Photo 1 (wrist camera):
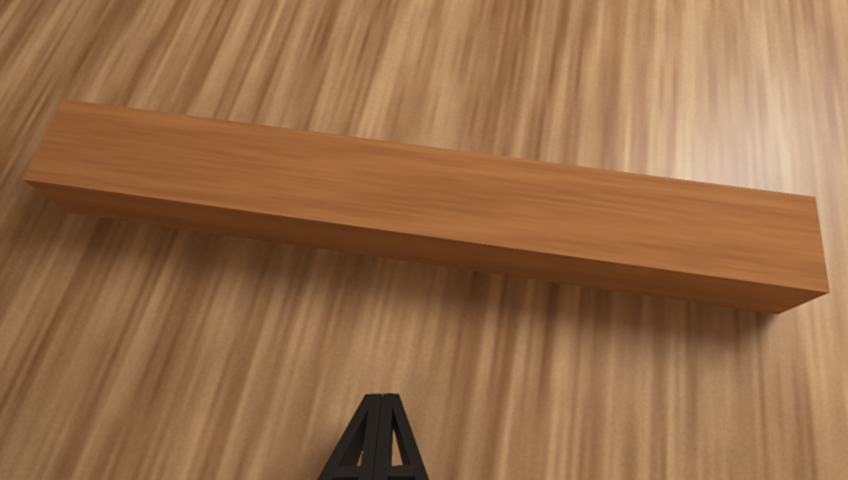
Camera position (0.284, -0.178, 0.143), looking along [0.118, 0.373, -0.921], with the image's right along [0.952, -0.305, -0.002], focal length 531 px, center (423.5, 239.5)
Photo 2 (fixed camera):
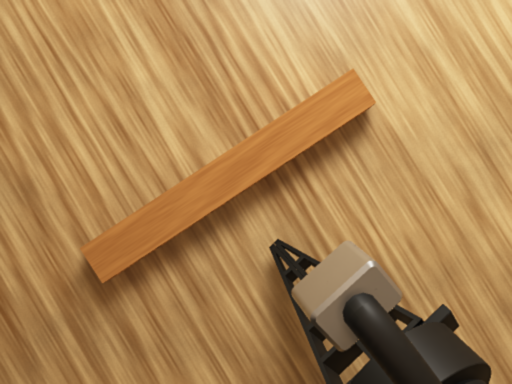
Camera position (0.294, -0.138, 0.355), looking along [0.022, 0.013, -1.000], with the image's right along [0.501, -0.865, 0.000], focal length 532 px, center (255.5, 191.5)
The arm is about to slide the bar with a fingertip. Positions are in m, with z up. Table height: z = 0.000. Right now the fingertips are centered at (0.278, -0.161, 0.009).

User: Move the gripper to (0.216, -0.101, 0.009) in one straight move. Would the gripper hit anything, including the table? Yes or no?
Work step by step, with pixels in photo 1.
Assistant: Path of the gripper's tip: (382, 402) to (100, 252)
Height above the table: 0.009 m to 0.009 m
Nothing is in the way.
Answer: No

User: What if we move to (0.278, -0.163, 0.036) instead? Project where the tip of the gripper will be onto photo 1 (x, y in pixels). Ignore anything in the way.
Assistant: (374, 395)
